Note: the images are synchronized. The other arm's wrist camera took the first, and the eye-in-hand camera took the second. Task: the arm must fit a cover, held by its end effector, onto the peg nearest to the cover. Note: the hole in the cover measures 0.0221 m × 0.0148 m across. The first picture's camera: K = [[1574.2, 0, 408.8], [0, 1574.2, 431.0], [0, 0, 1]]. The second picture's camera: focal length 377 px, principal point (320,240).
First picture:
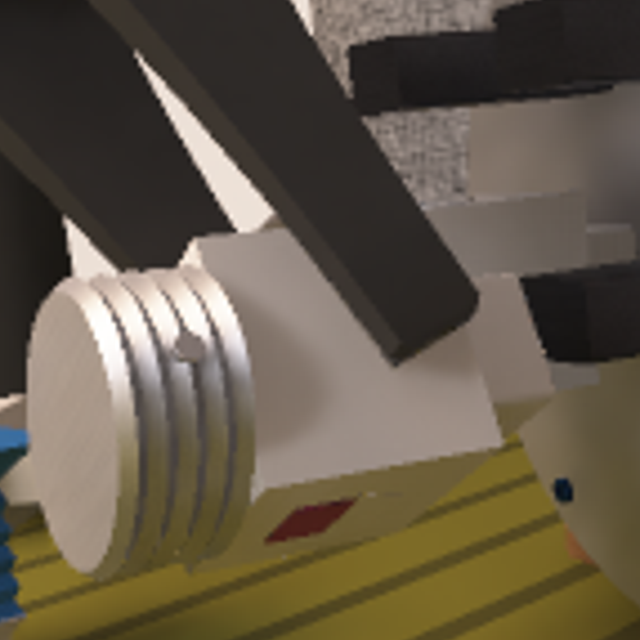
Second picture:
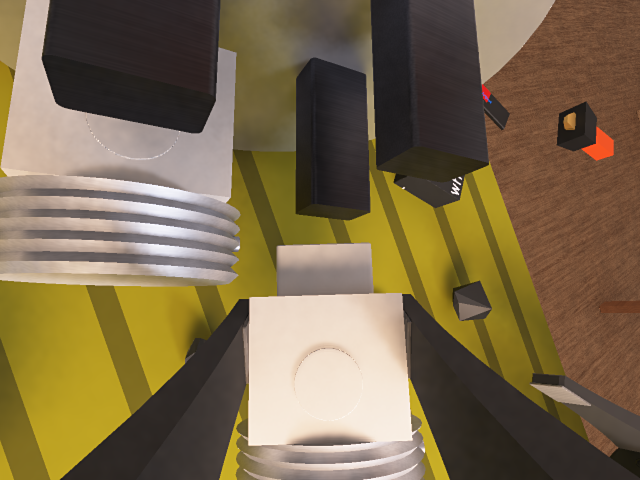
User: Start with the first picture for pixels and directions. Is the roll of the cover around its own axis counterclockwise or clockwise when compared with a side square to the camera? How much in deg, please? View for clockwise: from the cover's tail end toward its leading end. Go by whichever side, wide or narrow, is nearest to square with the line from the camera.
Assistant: Counterclockwise, 19°
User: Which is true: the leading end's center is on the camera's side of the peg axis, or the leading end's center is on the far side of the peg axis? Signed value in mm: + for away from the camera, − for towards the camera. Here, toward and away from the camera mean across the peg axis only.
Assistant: 1.1
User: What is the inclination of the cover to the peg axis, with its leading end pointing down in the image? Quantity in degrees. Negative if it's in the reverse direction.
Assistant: 1
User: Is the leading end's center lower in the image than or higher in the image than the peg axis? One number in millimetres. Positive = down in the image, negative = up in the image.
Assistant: 6.4
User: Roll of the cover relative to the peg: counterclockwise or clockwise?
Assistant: Counterclockwise
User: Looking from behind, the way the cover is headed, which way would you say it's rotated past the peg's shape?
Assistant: Counterclockwise.
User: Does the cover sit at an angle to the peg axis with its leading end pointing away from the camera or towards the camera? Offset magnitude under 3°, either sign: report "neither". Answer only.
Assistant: neither
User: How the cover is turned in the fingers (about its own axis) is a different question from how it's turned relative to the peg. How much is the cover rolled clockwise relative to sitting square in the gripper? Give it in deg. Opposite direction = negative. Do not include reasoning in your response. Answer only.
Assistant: 0
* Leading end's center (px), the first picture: (498,368)
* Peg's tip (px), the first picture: (553,320)
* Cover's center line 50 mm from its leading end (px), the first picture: (214,412)
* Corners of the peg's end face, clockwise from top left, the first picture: (516,276), (584,279), (591,366), (523,357)
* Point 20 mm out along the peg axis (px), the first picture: (448,337)
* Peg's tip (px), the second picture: (332,212)
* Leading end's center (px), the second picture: (323,249)
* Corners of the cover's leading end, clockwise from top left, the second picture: (275,245), (371,242), (363,253), (282,255)
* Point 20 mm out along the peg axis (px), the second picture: (333,274)
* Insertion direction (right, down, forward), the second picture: [-0.01, -0.98, 0.18]
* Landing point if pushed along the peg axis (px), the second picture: (323,217)
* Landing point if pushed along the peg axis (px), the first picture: (555,358)
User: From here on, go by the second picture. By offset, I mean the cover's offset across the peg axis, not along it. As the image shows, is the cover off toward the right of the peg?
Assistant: No
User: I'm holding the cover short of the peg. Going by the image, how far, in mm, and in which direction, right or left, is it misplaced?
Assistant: 3.2 mm, left
